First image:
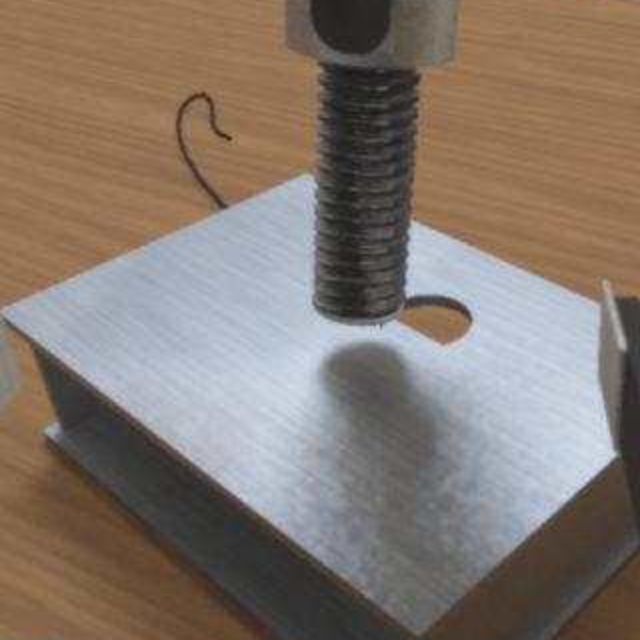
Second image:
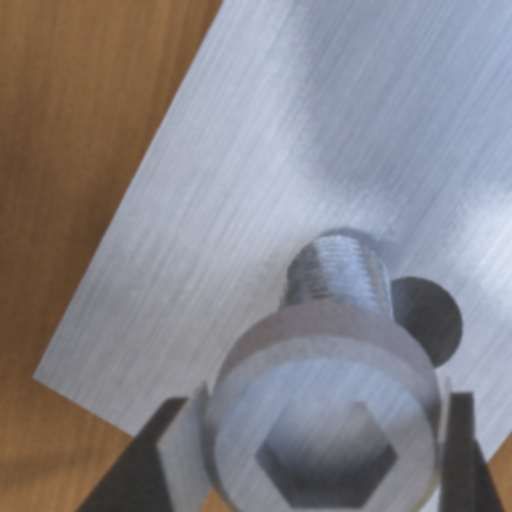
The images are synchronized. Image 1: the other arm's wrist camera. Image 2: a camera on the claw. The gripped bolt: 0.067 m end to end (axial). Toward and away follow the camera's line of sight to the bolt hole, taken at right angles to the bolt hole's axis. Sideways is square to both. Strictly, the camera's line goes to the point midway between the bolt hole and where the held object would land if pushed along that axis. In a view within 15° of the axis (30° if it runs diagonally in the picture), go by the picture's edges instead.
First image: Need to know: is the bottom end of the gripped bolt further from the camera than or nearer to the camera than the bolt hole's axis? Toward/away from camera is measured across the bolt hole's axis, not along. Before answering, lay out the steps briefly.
The first image: tip at x=358, y=306, bolt hole at x=426, y=320
The second image: tip at x=338, y=283, bolt hole at x=413, y=326
Let g be the gap along the axis, d the offset away from the first image's camera, and s the offset to the right in the first image
s ≈ -14.5 mm
In the first image it looks 3.6 mm out along the axis: 0.82 g + 0.57 d + 0.02 s = 3.6
In the second image it looks -16.4 mm across the axis (right is positive): 0.83 d + 0.56 s = -16.4
Solving: g = 11.7 mm, d = -10.0 mm
=> Nearer

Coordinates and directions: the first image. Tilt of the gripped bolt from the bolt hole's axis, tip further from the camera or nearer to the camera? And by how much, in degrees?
8° nearer

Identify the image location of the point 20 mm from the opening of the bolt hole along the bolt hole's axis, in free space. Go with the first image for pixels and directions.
x=422, y=244

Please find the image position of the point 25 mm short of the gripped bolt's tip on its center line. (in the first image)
x=363, y=193

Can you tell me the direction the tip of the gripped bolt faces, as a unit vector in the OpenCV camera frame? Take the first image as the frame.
[-0.10, 0.88, 0.47]

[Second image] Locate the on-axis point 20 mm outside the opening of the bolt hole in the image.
x=402, y=355

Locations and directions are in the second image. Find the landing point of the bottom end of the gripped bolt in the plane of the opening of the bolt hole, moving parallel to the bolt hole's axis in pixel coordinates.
x=348, y=270

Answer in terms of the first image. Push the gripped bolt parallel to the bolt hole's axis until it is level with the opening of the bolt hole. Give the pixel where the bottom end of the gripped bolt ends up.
x=363, y=351
